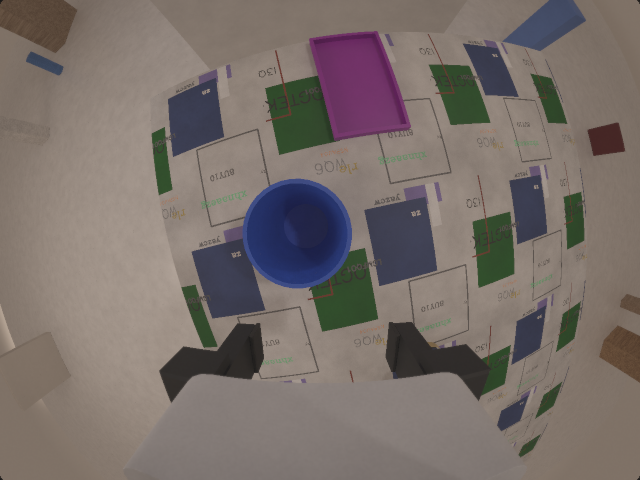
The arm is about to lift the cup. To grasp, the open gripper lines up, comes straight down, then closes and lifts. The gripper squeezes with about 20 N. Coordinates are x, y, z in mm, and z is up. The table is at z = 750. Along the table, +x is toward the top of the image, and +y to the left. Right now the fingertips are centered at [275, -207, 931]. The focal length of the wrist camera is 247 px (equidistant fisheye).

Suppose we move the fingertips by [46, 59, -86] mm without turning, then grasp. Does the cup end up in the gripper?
Yes

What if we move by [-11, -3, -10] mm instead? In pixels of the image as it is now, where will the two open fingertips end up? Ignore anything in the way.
[274, 349] and [386, 347]

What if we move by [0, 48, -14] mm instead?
[193, 321] and [295, 328]
